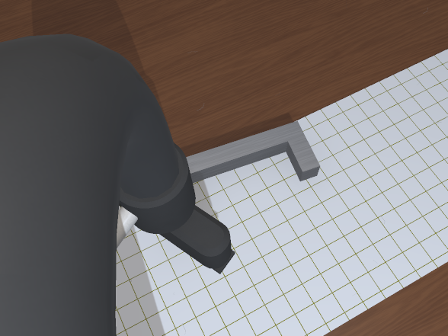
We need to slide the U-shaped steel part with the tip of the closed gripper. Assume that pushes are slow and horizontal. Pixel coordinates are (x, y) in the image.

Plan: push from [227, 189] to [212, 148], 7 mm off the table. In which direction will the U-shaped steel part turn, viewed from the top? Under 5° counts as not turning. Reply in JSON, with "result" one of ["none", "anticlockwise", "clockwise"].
{"result": "clockwise"}

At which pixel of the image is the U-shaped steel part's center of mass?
[237, 163]

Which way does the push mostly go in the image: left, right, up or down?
up
